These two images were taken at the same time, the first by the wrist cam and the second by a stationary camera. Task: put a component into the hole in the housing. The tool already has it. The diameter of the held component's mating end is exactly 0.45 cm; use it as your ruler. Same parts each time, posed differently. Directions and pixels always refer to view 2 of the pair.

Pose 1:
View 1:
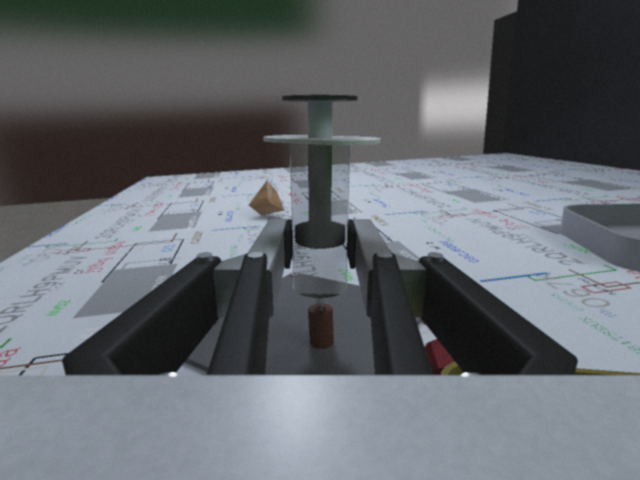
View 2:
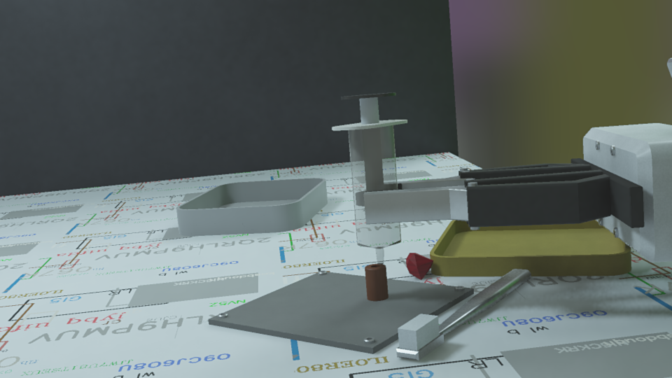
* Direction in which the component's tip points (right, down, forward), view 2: [0.08, 0.99, 0.12]
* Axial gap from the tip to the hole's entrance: 1 mm

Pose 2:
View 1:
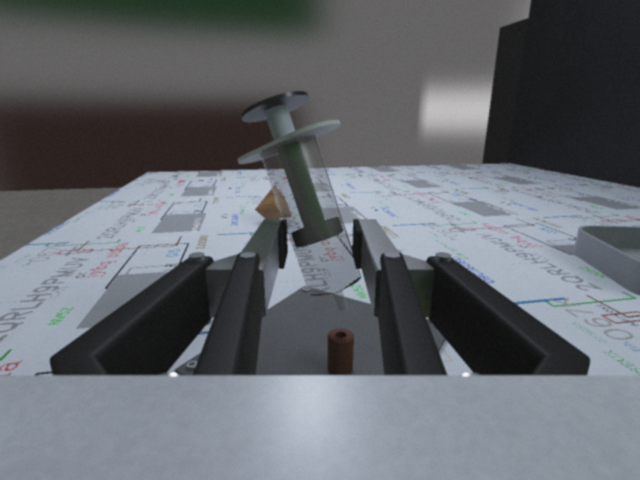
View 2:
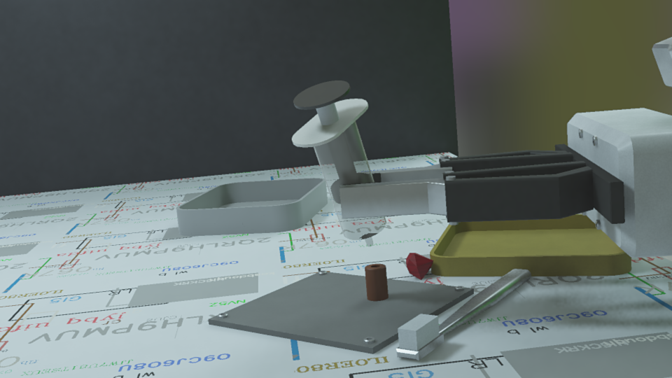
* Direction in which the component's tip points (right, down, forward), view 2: [0.28, 0.85, 0.45]
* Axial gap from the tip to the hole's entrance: 12 mm

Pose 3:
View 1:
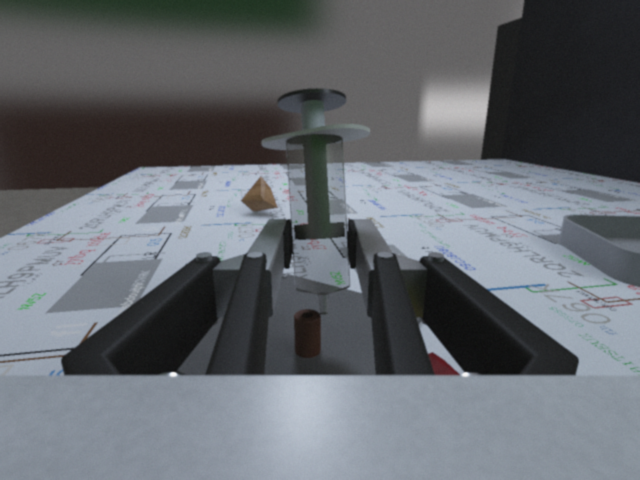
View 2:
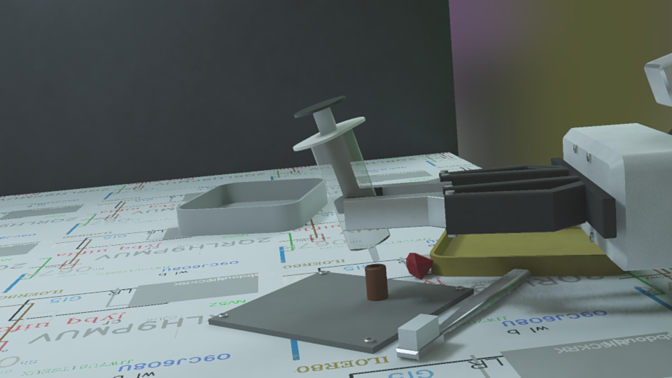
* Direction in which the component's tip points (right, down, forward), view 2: [0.34, 0.92, 0.19]
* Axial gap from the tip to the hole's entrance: 1 mm

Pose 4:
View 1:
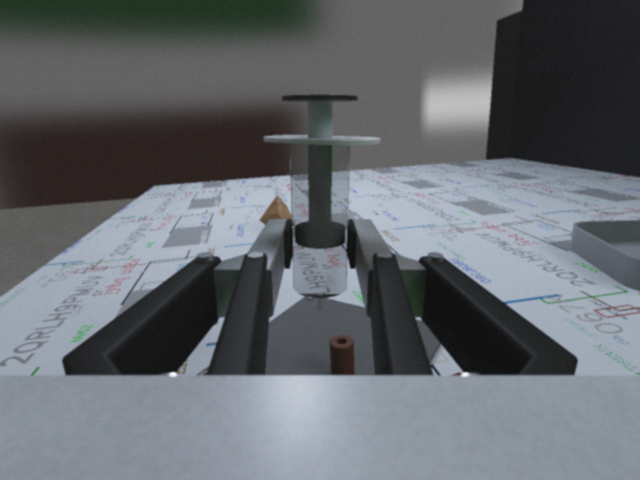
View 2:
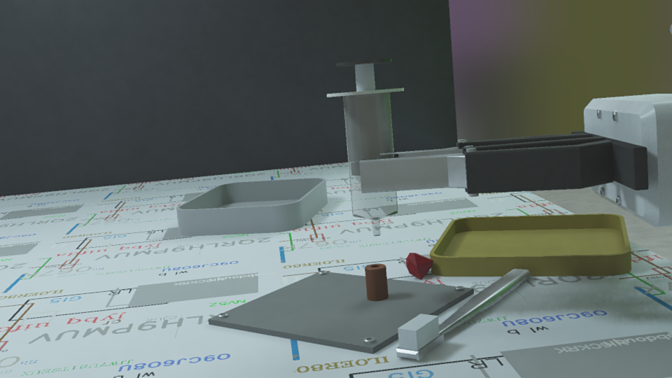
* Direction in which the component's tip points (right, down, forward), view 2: [0.08, 0.99, 0.11]
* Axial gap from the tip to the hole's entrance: 19 mm
